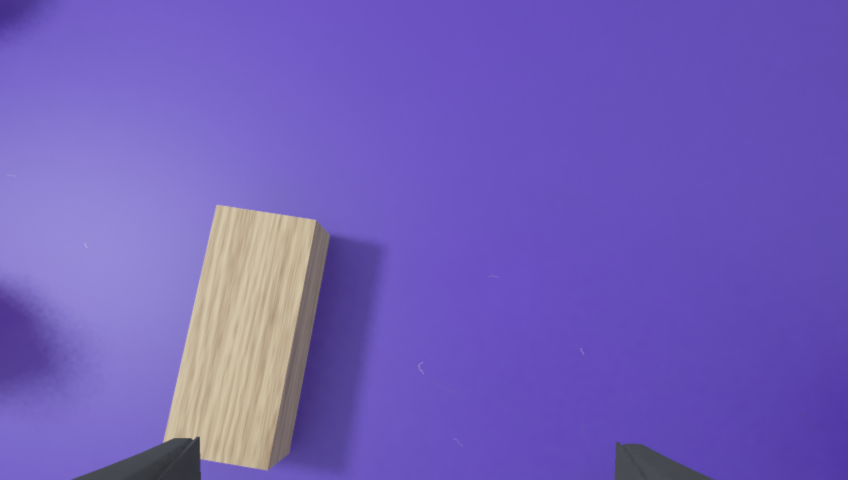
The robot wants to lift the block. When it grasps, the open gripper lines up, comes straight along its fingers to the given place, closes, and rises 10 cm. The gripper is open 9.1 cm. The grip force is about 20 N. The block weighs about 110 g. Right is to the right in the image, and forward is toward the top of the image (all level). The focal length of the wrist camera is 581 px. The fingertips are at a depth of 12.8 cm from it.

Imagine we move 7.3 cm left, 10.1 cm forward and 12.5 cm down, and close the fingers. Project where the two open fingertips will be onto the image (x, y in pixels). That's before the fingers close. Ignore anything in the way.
(163, 182) and (358, 183)

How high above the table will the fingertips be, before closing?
2.7 cm

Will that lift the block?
No
